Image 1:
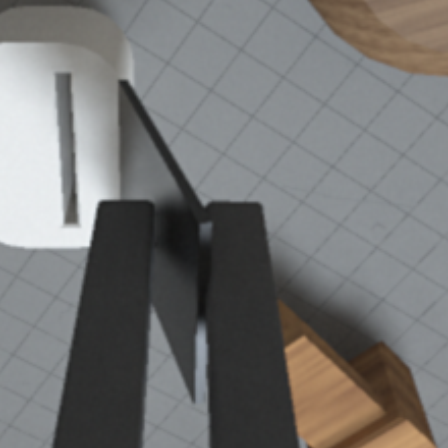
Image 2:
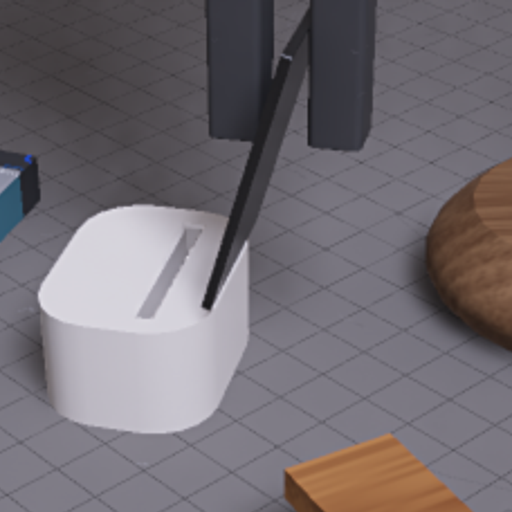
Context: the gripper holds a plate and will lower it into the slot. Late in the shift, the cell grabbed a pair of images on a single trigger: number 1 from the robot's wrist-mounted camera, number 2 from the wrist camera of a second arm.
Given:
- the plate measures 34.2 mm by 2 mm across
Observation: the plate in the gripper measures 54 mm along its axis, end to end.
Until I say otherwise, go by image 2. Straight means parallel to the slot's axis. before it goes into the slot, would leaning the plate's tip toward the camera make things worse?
no

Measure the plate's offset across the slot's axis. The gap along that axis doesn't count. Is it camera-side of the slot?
Yes.

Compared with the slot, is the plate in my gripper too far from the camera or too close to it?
It's too close to the camera.

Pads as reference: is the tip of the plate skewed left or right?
left

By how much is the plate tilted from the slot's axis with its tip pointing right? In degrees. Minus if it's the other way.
-16

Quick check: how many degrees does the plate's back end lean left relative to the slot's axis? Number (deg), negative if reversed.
-16

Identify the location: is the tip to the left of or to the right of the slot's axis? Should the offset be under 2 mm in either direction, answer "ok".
right
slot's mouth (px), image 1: (66, 153)
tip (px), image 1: (123, 156)
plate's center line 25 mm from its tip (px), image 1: (154, 220)
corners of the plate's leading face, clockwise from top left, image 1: (117, 79), (127, 78), (130, 226), (120, 228)
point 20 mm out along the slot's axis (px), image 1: (52, 202)
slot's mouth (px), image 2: (169, 269)
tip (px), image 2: (229, 264)
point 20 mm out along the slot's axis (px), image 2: (165, 177)
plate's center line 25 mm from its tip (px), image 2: (264, 155)
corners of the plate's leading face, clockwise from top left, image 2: (246, 219), (255, 223), (210, 312), (200, 308)
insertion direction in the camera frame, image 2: [0.05, 0.77, 0.63]
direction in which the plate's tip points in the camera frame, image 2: [-0.23, 0.69, 0.68]
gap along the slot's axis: 2.4 mm
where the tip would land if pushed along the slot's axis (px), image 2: (229, 274)
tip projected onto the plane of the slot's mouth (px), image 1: (124, 151)
